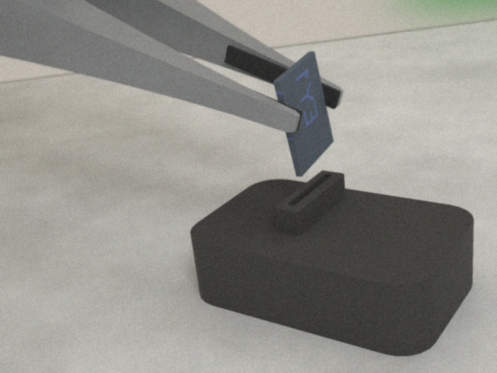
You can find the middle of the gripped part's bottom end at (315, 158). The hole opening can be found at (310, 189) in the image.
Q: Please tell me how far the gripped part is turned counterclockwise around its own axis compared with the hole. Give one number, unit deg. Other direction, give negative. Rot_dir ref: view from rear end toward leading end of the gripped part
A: 2
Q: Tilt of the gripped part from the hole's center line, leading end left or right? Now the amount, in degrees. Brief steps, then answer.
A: Leading end at (315, 158)
30 mm back along its center line: (295, 71)
If it were straight, that would be at (309, 67)
The difference has a component of 13.3 px left
At about 3.29 px/mm, that's 13.3 / 3.29 = 4.0 mm
Its rear end leans asin(4.0 / 30) = 8° that way, so its leading end points right
Final answer: Right, 8 degrees
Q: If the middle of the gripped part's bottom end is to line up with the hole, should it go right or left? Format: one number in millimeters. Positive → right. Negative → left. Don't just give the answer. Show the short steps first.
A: Leading end at (315, 158), hole at (310, 189)
Gap along the axis ≈ 5.8 mm
Pushed straight in, it lands at (317, 175)
Its miss has a component of 7.3 px right
Scale that way ≈ 3.14 px/mm
Offset = 7.3 / 3.14 = 2.3 mm
Final answer: -2.3
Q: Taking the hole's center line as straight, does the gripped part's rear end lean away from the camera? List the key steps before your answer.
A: If it were straight, the gripped part would be seen about 68° from end-on
It's seen about 65° from end-on
Its rear end leans 68 - 65 = 3° toward the camera, so its leading end points away from the camera
Final answer: No
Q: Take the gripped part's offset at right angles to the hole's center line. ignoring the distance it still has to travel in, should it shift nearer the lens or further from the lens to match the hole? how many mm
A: nearer the lens, 10.6 mm
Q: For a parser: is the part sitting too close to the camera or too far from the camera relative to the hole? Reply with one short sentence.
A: It is too far from the camera.
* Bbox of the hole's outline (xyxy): [287, 174, 332, 205]
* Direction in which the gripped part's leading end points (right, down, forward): [0.24, 0.87, 0.44]
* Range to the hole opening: 22.8 cm
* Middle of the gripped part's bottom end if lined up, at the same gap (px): (309, 171)
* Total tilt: 9 degrees
